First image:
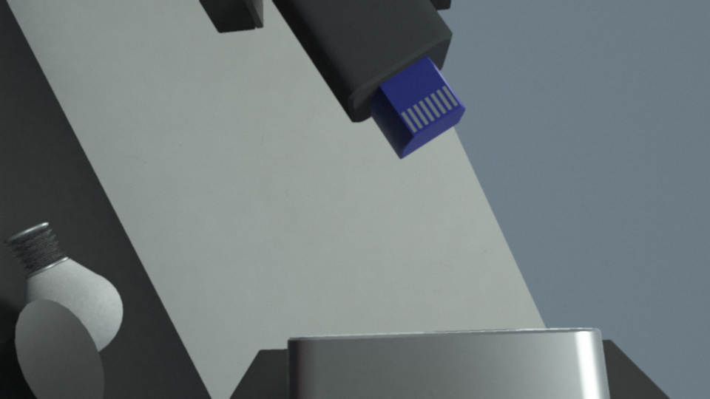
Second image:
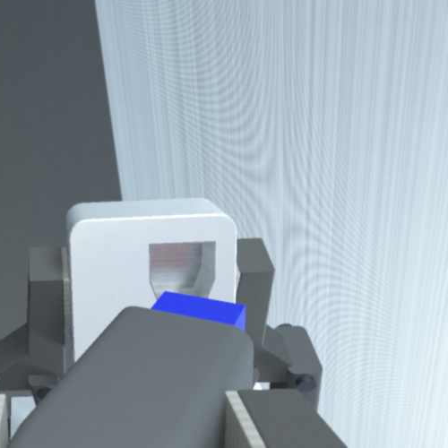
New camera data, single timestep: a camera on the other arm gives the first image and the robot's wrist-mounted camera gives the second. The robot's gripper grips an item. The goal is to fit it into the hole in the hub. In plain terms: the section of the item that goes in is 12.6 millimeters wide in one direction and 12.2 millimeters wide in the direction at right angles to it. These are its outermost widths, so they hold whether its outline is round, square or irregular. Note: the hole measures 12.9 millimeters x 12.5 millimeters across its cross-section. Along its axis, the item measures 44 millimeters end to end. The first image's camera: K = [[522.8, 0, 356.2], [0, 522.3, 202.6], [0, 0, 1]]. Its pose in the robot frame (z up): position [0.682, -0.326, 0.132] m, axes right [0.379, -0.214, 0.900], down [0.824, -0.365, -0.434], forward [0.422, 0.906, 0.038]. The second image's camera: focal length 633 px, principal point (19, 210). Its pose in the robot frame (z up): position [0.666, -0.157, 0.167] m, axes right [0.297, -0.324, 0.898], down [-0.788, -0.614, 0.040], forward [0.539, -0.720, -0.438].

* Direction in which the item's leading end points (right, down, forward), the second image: [0.53, -0.33, 0.78]
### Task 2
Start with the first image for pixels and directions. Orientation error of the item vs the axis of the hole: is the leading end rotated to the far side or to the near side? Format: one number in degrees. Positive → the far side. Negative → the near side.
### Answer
+11
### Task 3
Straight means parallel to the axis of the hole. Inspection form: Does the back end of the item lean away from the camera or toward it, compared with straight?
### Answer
The back end leans 11° toward the camera.
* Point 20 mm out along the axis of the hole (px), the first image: (460, 197)
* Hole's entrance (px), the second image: (182, 274)
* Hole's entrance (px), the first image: (471, 330)
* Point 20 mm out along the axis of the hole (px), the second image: (206, 311)
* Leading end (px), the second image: (203, 333)
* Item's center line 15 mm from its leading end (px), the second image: (170, 386)
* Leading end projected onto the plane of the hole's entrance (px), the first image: (447, 331)
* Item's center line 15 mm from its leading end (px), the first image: (383, 57)
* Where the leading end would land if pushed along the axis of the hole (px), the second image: (165, 270)
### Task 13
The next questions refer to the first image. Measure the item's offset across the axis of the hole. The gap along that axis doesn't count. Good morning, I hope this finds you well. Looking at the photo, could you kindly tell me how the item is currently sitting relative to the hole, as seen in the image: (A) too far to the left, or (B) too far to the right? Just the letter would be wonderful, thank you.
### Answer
A
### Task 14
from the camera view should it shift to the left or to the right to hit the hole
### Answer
to the right
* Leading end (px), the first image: (433, 132)
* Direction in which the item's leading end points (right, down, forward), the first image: [0.54, 0.83, -0.13]
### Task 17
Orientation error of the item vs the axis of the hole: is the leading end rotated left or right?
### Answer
Right
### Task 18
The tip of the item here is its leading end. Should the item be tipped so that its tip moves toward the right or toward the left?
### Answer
Its tip should move toward the left.
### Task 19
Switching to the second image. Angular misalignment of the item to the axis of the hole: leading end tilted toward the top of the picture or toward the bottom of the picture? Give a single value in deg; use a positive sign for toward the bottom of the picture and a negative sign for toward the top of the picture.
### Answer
-8
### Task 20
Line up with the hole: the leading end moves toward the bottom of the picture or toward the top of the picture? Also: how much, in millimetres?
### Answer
0.9 mm down
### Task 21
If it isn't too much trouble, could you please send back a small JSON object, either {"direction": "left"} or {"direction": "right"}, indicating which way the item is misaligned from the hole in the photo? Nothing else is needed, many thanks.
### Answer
{"direction": "left"}
